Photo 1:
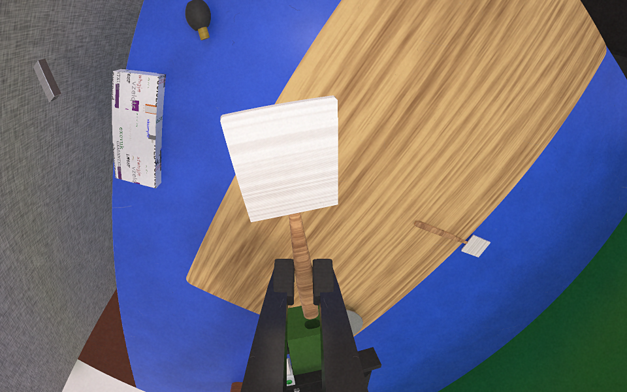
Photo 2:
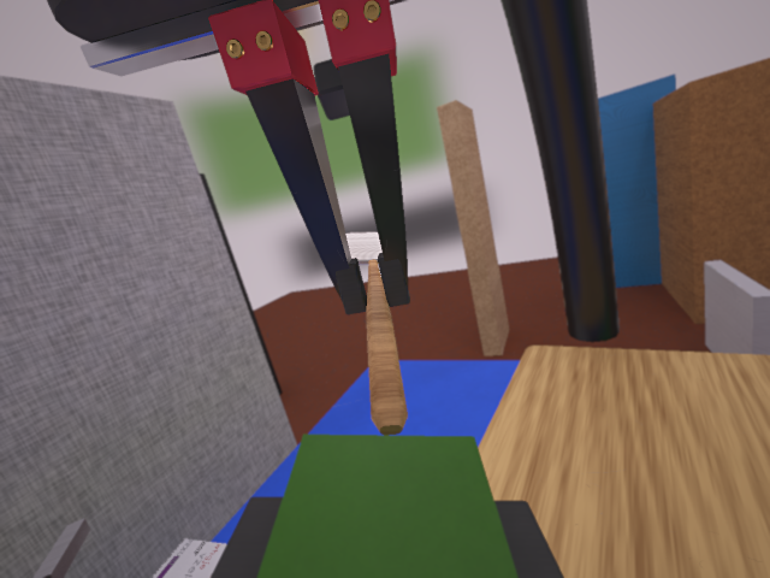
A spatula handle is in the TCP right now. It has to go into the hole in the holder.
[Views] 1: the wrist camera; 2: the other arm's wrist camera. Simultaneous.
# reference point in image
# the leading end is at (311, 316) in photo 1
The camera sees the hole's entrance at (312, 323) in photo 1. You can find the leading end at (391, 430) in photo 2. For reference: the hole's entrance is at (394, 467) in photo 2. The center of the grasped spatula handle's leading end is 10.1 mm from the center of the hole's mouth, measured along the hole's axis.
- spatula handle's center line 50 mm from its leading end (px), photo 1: (305, 277)
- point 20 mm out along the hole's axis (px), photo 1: (312, 307)
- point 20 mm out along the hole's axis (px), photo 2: (393, 402)
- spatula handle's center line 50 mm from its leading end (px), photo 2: (378, 313)
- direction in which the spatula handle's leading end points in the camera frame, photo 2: [0.08, 0.47, -0.88]
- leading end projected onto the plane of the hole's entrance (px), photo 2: (391, 466)
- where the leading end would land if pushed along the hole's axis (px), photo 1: (311, 324)

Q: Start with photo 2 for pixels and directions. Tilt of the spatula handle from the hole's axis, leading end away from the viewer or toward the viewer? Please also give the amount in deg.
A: away, 8°

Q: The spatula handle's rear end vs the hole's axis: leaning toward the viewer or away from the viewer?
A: toward

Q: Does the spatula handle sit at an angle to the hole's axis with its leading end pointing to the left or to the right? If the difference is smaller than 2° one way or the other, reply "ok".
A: right

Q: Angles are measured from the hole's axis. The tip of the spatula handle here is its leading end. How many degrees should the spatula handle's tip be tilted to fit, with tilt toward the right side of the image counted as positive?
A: -5°

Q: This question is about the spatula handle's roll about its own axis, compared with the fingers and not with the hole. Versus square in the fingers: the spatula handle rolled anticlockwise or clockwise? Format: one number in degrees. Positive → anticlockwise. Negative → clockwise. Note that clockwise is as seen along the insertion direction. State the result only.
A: +12

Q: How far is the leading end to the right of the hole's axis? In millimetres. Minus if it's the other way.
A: -0.6

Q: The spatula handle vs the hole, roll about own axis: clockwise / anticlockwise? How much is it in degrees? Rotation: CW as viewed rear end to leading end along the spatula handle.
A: clockwise, 1°

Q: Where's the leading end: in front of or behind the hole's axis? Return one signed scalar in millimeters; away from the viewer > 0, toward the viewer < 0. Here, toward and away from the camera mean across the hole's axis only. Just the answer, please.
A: -0.2

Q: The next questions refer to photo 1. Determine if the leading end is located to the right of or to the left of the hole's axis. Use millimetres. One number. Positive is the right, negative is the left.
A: -0.5

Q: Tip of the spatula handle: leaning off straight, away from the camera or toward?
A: Away
